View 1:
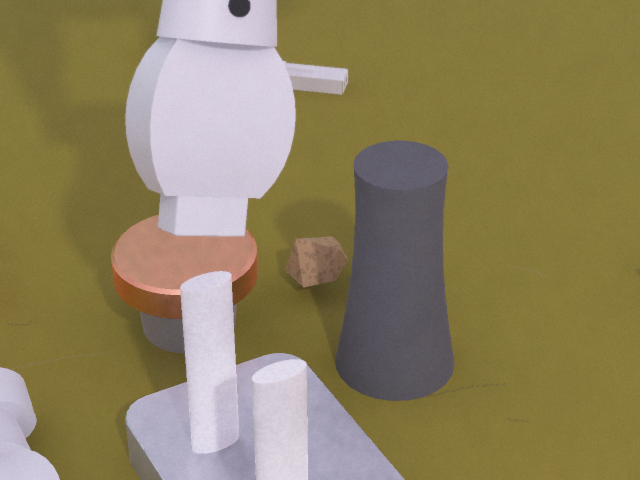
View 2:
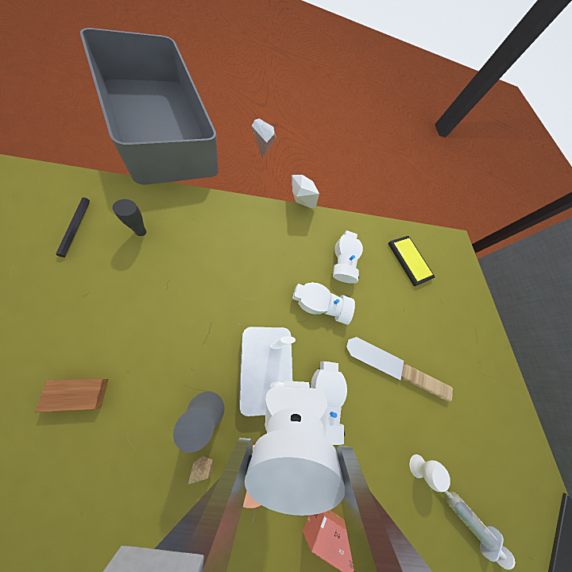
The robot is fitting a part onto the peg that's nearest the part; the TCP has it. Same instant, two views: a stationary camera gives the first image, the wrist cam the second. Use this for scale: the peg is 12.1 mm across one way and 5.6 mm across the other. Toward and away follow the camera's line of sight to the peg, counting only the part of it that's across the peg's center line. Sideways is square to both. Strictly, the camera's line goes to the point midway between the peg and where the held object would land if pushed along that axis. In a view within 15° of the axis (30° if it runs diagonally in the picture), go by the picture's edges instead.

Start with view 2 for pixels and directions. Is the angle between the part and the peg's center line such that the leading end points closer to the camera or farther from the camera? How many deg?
11° farther
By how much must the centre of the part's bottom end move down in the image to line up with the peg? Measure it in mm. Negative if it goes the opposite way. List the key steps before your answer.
Leading end at (296, 388), peg at (289, 389)
Gap along the axis ≈ 14.1 mm
Pushed straight on, it lands at (290, 387)
Its miss has a component of 2.6 px up in the image
Scale that way ≈ 1.51 px/mm
Offset = 2.6 / 1.51 = 1.7 mm
Answer: 1.7
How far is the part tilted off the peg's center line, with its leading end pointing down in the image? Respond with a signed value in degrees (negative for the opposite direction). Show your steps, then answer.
Leading end at (296, 388)
50 mm back along its center line: (295, 443)
If it were straight, that would be at (329, 398)
The difference has a component of 54.2 px down in the image
At about 2.65 px/mm, that's 54.2 / 2.65 = 20.5 mm
Its tail end leans asin(20.5 / 50) = 24° that way, so its leading end points up in the image
Answer: -24
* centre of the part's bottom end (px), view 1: (201, 232)
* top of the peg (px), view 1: (205, 281)
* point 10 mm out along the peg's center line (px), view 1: (203, 243)
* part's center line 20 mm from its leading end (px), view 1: (209, 138)
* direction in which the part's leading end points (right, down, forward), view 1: [-0.10, 0.98, 0.15]
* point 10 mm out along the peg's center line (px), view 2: (293, 390)
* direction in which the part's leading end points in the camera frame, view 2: [0.07, 0.00, 1.00]
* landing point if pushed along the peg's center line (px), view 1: (204, 286)
